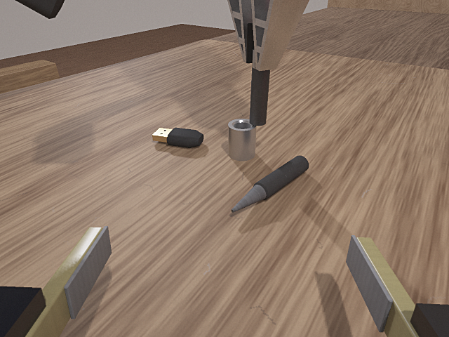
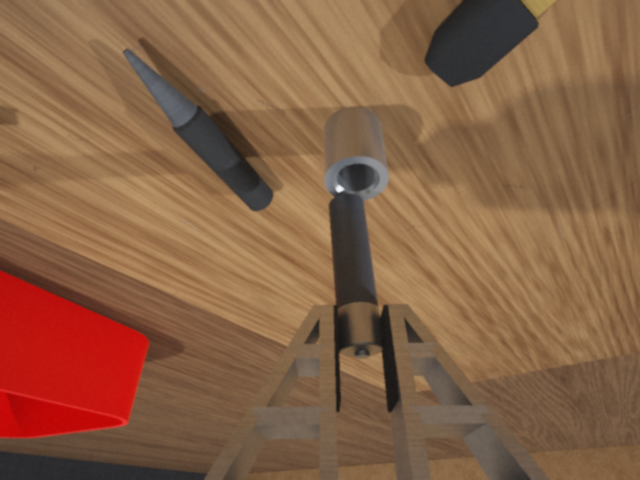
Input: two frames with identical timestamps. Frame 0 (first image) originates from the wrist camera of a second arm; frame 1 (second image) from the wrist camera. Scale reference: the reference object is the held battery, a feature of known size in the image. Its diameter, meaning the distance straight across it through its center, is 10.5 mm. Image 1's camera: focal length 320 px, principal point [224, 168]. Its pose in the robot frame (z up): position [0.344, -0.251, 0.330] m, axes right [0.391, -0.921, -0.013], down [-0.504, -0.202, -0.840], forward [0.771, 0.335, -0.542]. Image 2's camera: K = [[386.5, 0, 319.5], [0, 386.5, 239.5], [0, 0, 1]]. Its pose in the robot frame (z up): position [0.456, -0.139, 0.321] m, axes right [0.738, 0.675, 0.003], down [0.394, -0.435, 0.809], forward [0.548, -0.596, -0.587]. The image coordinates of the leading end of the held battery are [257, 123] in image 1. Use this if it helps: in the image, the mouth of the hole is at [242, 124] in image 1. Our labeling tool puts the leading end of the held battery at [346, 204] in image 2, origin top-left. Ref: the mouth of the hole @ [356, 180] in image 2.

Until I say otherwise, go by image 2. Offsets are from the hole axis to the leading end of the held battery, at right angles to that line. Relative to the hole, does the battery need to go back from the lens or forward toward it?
Forward toward the lens, 9 mm.

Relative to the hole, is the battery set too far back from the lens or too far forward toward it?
Too far back from the lens, 9 mm.

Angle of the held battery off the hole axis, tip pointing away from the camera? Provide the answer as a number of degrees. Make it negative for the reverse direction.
-2

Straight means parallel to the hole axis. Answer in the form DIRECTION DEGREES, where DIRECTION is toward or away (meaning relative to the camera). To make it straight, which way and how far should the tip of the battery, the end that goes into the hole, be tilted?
away 2

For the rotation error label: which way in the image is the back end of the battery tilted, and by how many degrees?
Right, 2°
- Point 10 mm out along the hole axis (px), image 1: [242, 109]
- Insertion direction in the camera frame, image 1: [0.01, 0.84, 0.54]
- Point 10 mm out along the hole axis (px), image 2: [358, 208]
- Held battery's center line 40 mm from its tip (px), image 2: [360, 334]
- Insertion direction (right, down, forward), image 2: [0.00, -0.81, 0.59]
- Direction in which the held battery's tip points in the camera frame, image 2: [-0.05, -0.83, 0.56]
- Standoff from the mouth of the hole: 0 mm
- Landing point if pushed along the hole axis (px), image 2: [346, 203]
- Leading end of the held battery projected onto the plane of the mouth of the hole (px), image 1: [257, 123]

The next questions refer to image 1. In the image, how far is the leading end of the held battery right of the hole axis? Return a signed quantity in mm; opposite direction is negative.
9

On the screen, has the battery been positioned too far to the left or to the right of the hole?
It has been positioned too far to the right.
